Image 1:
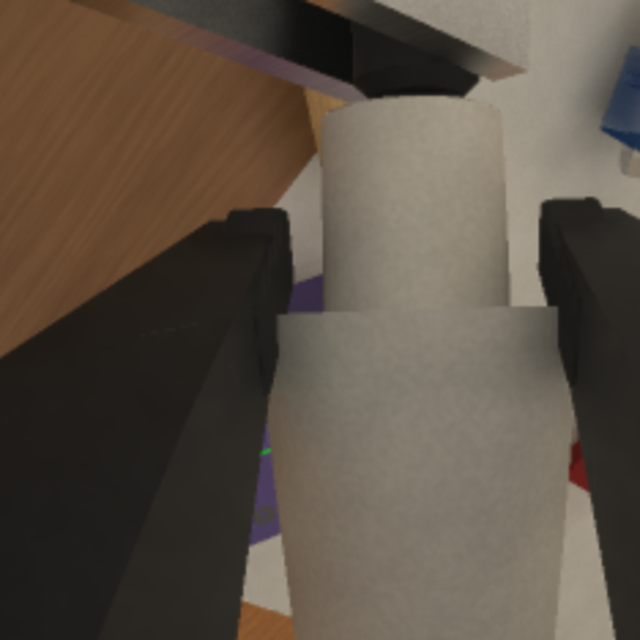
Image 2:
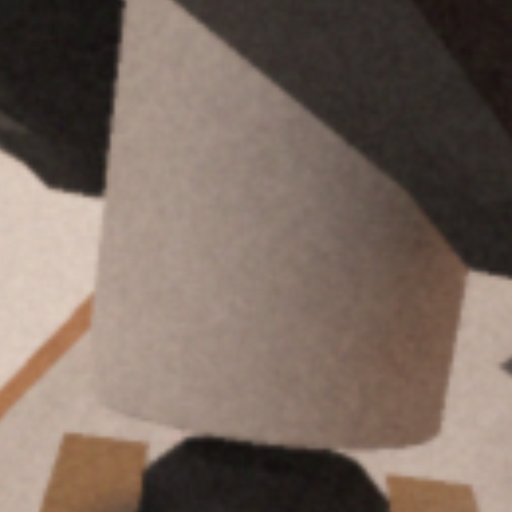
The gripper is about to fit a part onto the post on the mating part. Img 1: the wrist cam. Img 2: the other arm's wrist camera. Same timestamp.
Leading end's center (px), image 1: (411, 117)
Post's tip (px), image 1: (417, 98)
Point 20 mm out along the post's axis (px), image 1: (422, 270)
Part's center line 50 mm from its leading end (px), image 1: (423, 560)
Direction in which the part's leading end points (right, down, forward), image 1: [-0.02, -0.97, 0.23]
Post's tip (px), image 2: (270, 453)
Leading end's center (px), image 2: (260, 411)
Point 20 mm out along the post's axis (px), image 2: (321, 101)
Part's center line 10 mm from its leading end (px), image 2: (285, 234)
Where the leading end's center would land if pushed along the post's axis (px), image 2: (253, 458)
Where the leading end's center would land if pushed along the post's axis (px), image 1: (410, 94)
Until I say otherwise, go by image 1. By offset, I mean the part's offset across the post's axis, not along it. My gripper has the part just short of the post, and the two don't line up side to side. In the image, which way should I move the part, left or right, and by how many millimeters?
Right, 1 mm
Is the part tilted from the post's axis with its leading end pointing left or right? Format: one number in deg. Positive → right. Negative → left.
0
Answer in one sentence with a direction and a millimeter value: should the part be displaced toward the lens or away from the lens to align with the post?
It should be displaced 2 mm away from the lens.
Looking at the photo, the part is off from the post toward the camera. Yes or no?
Yes
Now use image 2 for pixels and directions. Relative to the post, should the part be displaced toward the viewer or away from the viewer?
Away from the viewer
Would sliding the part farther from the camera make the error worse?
No
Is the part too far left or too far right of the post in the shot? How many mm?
Left, 1 mm
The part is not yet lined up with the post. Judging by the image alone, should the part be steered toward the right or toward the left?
Toward the right
